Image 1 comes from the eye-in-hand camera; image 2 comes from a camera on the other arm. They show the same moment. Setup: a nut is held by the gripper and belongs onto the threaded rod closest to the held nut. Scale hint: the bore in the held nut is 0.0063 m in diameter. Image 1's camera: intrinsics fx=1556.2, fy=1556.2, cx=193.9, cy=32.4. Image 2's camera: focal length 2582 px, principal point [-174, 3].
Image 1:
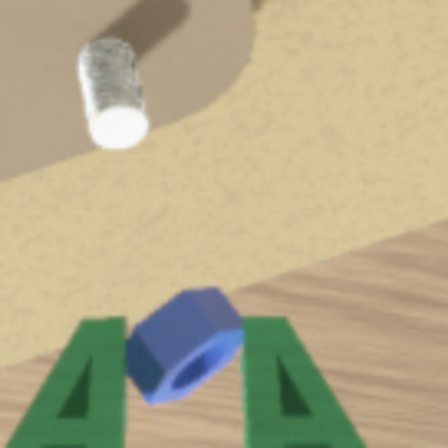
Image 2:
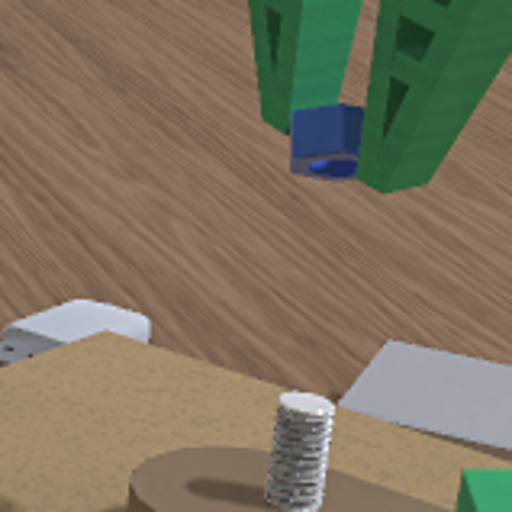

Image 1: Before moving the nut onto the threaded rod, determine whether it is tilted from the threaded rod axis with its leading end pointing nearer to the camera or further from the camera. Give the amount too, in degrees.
nearer, 20.3°

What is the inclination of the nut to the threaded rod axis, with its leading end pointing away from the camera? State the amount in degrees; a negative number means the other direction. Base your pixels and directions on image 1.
-20.3

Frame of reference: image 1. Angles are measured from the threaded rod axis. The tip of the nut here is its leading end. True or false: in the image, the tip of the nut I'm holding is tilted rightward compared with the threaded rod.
False

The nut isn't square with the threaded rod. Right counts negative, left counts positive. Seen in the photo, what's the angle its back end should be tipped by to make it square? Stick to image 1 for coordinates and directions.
24.3°

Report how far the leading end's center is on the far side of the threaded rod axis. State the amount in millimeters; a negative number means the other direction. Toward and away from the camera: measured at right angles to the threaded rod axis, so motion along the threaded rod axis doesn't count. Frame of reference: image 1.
1

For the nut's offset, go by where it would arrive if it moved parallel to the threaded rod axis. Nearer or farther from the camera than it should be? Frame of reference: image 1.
farther

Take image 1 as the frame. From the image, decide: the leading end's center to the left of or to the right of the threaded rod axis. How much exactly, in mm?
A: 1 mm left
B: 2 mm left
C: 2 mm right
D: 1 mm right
D
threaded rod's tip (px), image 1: [119, 128]
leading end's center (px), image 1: [166, 321]
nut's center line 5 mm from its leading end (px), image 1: [199, 365]
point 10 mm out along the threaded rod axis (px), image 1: [133, 198]
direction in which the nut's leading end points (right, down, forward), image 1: [-0.58, -0.69, 0.43]
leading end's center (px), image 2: [339, 168]
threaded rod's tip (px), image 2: [306, 401]
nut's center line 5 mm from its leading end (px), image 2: [339, 120]
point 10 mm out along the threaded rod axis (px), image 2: [318, 308]
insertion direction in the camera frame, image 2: [-0.09, 0.97, 0.20]
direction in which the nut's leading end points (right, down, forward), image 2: [-0.05, 0.94, -0.33]
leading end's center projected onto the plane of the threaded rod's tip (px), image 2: [308, 396]
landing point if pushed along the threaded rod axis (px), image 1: [129, 136]

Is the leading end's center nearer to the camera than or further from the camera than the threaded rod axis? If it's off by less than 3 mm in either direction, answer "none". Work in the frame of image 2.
none

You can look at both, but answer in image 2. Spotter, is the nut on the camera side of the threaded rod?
No
